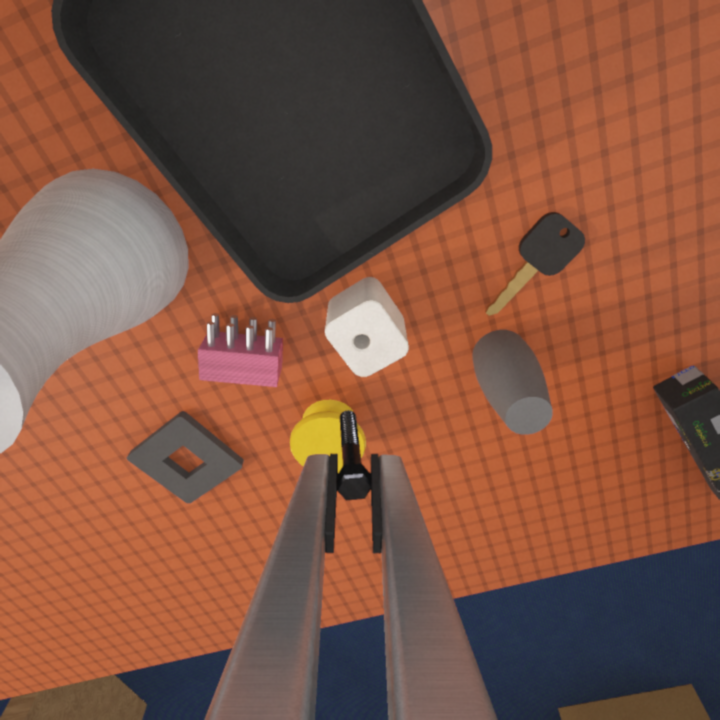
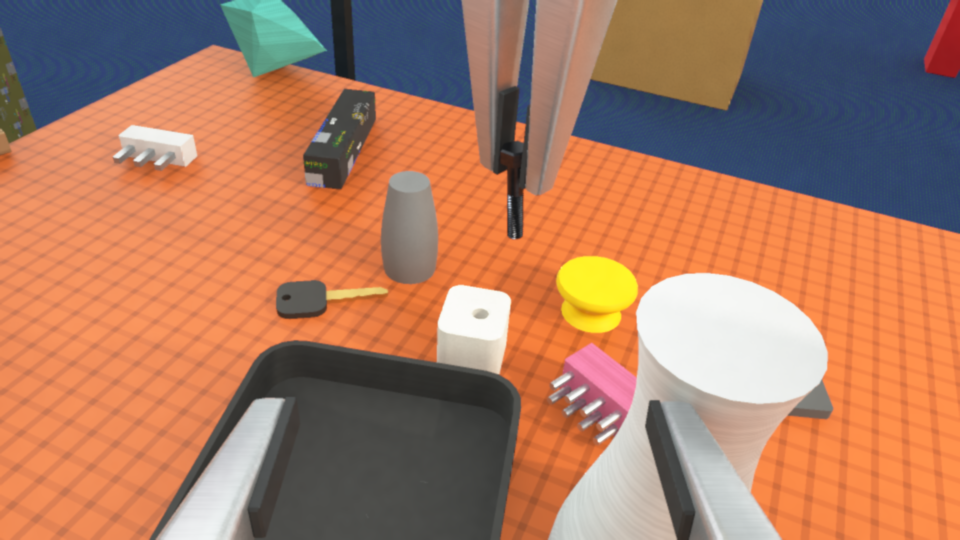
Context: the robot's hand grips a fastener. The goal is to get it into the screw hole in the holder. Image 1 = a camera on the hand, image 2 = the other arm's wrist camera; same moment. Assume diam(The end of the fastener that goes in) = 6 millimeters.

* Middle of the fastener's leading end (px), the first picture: [347, 416]
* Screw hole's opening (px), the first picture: [362, 342]
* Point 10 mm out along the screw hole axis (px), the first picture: [362, 355]
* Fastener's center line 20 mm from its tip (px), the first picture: [351, 453]
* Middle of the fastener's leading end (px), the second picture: [515, 235]
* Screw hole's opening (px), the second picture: [480, 312]
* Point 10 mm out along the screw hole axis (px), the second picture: [481, 292]
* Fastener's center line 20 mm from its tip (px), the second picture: [515, 188]
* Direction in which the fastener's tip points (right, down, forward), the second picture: [0.02, 0.80, 0.61]
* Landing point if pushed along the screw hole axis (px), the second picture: [507, 307]
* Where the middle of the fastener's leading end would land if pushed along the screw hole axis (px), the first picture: [349, 364]
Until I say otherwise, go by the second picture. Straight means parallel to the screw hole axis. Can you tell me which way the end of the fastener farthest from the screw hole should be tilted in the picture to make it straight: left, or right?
Right
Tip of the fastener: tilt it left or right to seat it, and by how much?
Left by 5°
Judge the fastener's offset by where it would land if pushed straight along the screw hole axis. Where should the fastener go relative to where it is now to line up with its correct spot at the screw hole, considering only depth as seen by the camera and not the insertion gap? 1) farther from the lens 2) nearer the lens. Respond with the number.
2
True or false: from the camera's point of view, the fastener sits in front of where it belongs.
False
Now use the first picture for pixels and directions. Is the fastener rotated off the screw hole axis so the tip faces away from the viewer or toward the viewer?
Away
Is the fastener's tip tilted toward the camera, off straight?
No.
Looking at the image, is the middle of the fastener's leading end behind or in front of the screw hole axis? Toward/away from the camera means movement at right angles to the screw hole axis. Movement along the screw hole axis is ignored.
Behind
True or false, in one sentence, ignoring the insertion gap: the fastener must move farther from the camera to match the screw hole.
False, it must not move farther from the camera.
